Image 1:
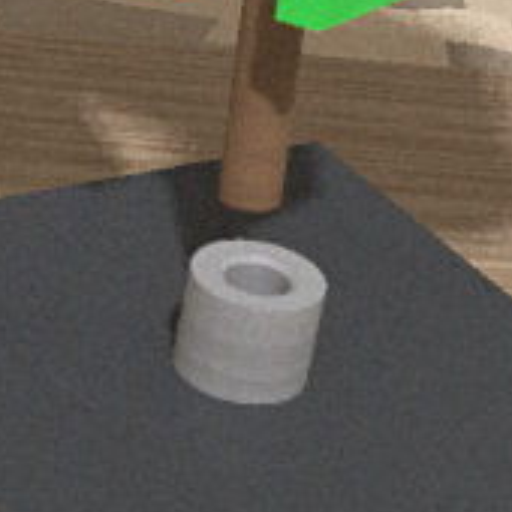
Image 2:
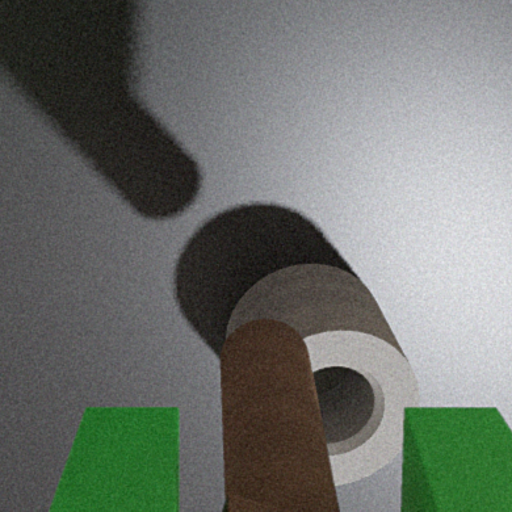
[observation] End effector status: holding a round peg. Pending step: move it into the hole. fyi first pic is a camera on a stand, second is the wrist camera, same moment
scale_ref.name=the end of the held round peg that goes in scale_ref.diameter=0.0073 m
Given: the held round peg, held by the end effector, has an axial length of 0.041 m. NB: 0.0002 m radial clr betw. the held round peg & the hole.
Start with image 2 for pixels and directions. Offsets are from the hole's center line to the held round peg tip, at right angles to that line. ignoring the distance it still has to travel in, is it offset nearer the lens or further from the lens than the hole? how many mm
nearer the lens, 10 mm

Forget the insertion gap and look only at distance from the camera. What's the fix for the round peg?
Move it away from the camera.

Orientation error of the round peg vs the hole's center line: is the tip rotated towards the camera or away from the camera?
Away

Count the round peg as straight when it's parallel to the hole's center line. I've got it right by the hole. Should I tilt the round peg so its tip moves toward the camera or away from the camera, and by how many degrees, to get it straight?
Tip toward the camera, 8°

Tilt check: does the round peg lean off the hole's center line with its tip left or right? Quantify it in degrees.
5° right

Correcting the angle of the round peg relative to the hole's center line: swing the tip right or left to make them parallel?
Left
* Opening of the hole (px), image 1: (258, 275)
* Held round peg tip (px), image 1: (248, 202)
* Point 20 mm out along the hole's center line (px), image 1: (290, 120)
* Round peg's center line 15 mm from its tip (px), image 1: (264, 79)
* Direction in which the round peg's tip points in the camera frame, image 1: [-0.10, 0.94, 0.33]
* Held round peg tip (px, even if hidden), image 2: (264, 358)
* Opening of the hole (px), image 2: (333, 409)
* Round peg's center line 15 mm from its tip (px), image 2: (275, 455)
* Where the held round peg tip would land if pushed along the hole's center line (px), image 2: (257, 335)
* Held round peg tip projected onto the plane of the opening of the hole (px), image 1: (243, 228)

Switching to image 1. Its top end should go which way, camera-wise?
Toward the camera.

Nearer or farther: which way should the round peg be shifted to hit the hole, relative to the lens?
Nearer

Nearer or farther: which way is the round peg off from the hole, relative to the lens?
Farther
